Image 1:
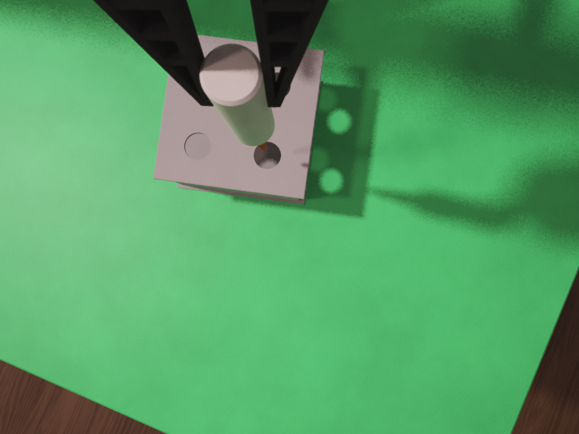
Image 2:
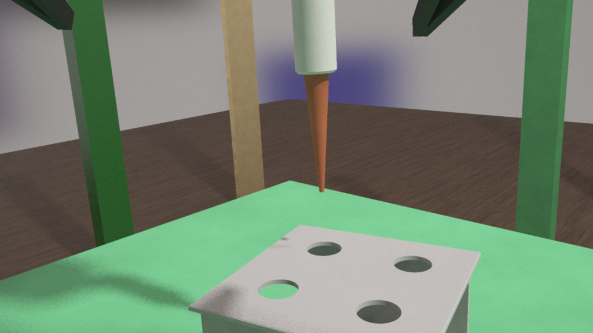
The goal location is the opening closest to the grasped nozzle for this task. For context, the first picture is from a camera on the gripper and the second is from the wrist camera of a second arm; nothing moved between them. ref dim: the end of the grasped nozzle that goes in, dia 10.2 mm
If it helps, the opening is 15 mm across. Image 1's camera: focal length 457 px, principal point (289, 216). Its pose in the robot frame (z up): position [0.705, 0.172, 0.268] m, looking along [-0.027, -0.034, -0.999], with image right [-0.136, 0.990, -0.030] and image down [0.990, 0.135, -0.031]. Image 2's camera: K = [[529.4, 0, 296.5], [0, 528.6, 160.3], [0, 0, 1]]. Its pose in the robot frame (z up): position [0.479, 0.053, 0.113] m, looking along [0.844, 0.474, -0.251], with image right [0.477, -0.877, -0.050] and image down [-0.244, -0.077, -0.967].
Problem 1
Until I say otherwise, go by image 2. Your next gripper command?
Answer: It's lined up and straight, so guide it straight in.
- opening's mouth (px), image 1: (267, 155)
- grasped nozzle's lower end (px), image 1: (263, 148)
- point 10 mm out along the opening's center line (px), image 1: (265, 152)
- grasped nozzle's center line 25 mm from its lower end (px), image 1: (259, 138)
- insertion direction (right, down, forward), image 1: [0.03, 0.03, 1.00]
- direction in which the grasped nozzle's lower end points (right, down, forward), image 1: [0.02, 0.03, 1.00]
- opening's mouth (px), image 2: (324, 248)
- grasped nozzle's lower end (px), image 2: (321, 191)
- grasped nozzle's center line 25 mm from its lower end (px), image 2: (319, 133)
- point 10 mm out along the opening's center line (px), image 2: (323, 226)
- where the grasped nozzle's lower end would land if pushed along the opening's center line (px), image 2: (324, 247)
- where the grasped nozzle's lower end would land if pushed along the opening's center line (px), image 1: (267, 157)
